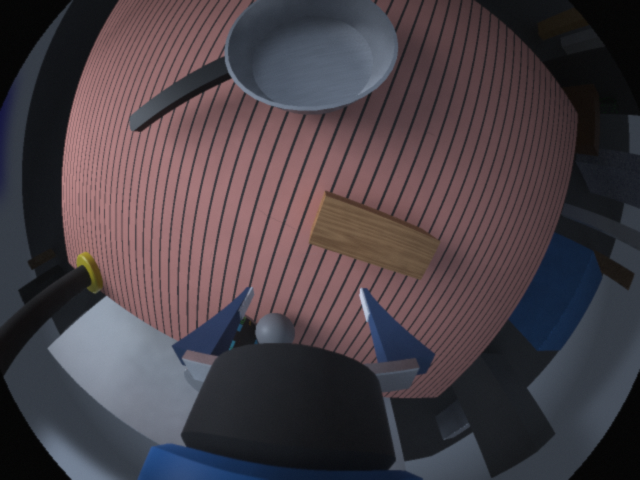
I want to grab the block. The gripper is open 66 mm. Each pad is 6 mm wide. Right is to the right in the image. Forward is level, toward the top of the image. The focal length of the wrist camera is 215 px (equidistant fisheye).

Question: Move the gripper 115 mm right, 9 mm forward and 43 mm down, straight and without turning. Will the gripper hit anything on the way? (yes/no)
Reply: no

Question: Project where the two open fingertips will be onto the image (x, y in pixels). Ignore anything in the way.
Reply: [410, 251] and [471, 250]

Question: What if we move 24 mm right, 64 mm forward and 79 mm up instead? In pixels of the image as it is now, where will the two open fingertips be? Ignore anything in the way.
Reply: [208, 223] and [532, 226]

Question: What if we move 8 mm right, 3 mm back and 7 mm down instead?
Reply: [269, 288] and [370, 288]
